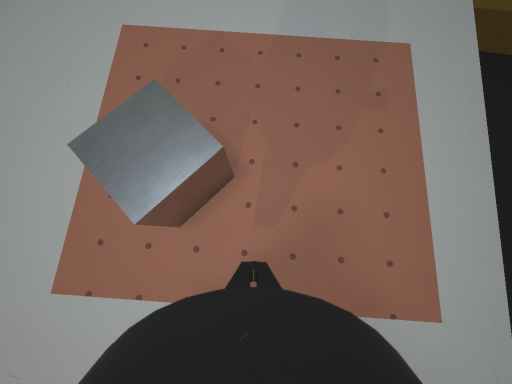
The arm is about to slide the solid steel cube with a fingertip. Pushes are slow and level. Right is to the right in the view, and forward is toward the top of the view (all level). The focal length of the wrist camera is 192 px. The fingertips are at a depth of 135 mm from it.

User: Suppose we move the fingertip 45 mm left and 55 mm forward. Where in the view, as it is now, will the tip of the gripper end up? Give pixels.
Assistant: [195, 188]

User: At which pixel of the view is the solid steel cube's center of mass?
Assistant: [169, 164]

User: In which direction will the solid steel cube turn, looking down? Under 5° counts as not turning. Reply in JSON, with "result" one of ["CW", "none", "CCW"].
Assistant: {"result": "none"}

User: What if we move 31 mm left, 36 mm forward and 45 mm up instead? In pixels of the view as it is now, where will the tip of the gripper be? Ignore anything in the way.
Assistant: [193, 204]
